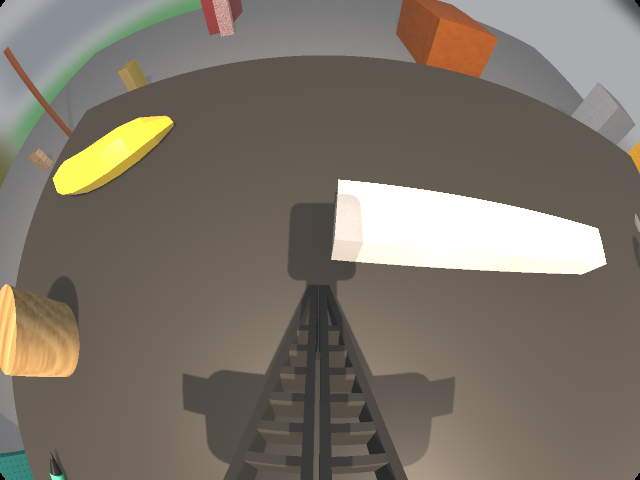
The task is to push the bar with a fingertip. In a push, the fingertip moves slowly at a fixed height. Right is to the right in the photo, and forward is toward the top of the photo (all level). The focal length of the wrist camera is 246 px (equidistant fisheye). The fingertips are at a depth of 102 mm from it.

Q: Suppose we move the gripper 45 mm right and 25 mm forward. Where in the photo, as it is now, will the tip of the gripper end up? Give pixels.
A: (412, 234)

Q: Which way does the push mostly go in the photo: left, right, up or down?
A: right

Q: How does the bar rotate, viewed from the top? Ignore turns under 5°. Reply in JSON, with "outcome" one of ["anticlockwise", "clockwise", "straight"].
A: {"outcome": "clockwise"}

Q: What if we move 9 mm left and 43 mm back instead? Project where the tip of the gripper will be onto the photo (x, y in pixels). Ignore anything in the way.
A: (295, 390)

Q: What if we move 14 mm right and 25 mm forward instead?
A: (350, 233)
